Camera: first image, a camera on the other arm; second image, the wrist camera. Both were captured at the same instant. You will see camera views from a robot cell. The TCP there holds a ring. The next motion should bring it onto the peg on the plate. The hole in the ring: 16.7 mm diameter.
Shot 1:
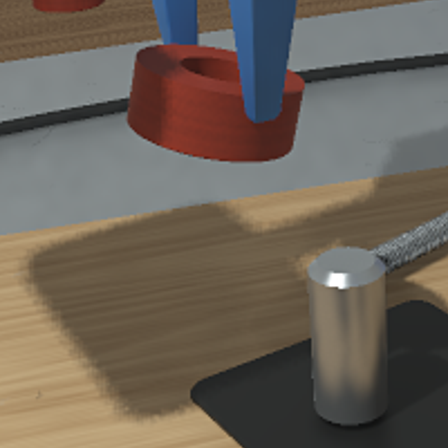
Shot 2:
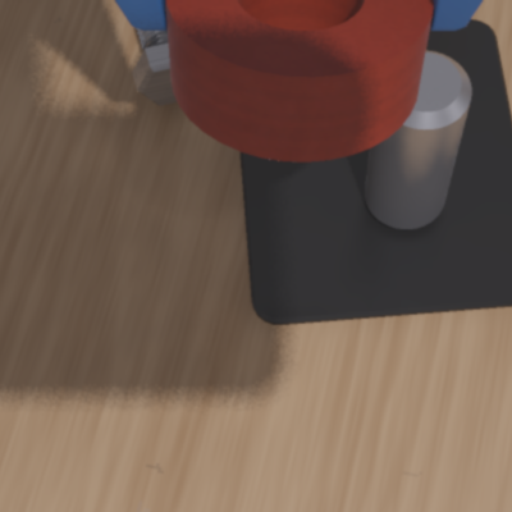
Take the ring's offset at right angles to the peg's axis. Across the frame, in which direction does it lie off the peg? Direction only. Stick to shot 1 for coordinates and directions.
left
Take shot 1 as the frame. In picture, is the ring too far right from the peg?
No
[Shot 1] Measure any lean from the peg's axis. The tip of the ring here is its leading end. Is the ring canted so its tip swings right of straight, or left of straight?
Left
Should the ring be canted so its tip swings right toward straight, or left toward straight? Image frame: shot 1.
Right
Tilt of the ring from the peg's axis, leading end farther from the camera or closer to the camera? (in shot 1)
closer
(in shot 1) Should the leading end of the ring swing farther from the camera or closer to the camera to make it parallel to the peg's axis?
farther
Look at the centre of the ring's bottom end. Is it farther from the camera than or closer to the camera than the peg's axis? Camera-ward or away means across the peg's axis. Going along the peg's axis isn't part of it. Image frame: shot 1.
farther
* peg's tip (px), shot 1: (346, 260)
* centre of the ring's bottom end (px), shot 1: (210, 132)
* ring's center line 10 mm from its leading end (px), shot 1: (218, 85)
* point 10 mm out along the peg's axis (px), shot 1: (344, 215)
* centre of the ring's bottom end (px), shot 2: (295, 77)
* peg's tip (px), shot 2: (425, 81)
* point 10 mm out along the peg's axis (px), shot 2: (432, 41)
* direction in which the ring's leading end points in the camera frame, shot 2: [-0.05, 0.57, 0.82]
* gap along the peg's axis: 25.1 mm
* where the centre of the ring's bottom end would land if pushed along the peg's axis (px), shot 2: (295, 177)
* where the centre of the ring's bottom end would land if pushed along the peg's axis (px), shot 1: (219, 243)
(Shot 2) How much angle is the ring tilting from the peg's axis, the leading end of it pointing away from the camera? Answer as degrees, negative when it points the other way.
-14
